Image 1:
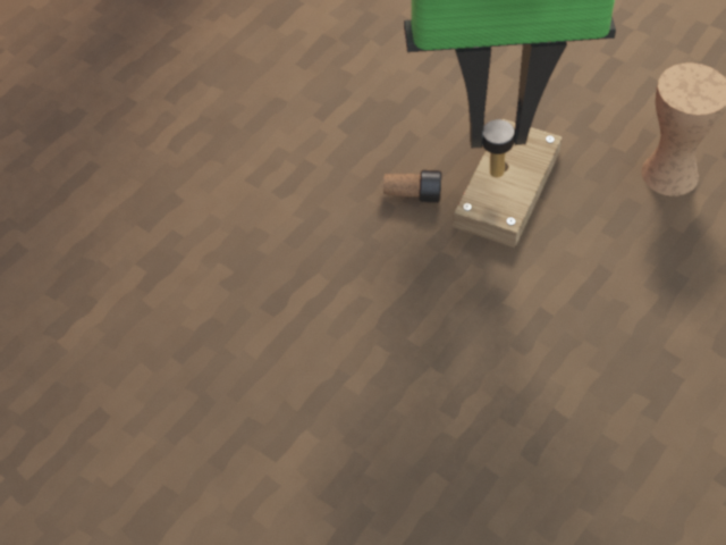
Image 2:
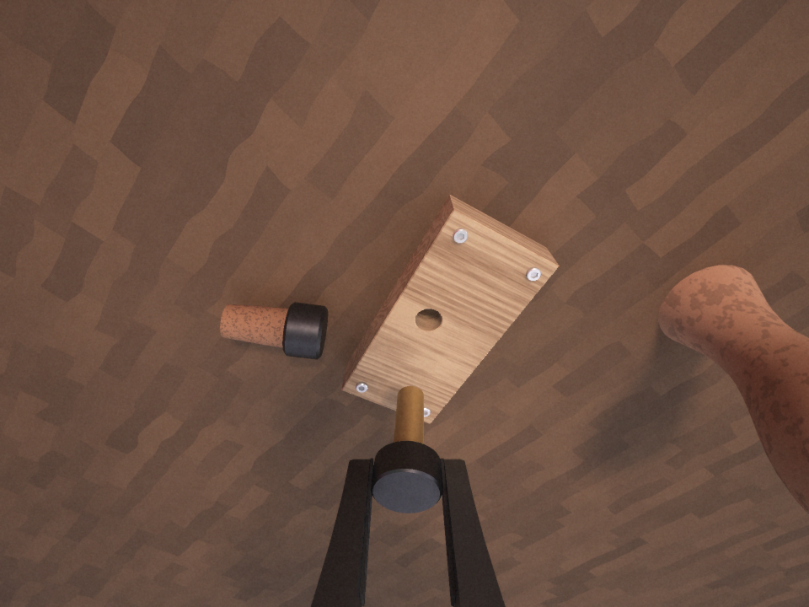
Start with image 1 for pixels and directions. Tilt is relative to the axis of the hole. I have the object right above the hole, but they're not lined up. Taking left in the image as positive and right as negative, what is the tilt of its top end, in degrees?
3°
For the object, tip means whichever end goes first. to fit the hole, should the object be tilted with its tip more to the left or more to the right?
left
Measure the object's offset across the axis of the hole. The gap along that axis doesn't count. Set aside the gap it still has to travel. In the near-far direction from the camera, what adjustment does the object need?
Move it farther from the camera.
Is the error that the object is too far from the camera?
No
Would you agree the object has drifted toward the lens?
Yes
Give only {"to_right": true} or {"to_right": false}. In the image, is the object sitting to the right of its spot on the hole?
{"to_right": false}
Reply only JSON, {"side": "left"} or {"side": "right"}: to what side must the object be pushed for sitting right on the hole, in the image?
{"side": "right"}
